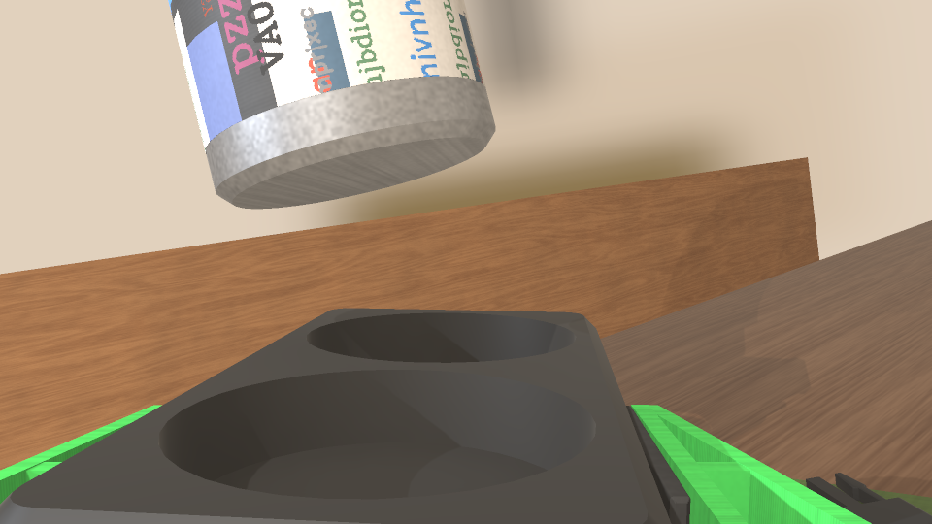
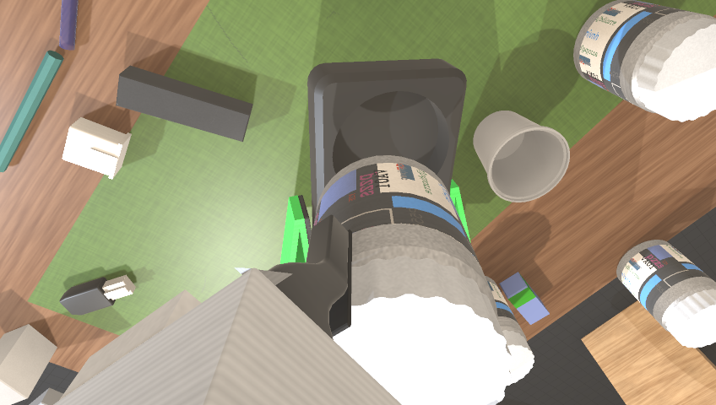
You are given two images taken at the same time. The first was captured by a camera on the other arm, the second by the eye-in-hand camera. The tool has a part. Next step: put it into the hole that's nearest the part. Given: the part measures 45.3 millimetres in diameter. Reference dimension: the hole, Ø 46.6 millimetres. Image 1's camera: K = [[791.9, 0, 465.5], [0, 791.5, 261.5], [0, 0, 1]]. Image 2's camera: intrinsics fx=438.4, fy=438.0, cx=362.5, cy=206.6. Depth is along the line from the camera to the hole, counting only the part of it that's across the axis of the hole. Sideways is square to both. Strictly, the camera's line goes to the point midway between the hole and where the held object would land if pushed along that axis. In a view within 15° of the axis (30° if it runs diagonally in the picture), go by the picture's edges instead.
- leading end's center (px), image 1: (362, 175)
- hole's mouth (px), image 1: (441, 333)
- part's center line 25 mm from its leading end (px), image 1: (324, 25)
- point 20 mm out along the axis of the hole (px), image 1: (442, 219)
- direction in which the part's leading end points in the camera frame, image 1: [0.24, 0.97, -0.02]
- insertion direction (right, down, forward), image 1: [0.00, 1.00, 0.09]
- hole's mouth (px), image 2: (392, 151)
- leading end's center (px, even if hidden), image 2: (384, 216)
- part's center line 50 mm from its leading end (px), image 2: (396, 319)
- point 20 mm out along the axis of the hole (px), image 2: (411, 176)
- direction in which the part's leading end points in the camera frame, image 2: [-0.01, -0.46, 0.89]
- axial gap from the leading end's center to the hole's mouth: 27 mm
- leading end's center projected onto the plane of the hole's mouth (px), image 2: (362, 178)
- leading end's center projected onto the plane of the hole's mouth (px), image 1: (363, 343)

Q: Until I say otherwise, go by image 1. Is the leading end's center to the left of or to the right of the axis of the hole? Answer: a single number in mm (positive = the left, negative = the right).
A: 13

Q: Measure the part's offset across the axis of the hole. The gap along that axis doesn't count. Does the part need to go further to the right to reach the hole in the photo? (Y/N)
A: Y

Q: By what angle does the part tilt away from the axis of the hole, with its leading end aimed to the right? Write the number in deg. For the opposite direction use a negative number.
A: 13.8

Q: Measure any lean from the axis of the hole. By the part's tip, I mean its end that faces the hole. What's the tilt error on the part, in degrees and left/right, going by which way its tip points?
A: 13.8° right

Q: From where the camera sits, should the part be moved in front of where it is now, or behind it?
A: behind

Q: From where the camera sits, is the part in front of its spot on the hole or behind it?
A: in front

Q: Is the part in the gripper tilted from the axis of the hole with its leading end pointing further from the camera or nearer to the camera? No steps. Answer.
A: nearer

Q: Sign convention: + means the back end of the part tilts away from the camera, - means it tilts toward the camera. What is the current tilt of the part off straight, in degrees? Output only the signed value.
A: +7.6
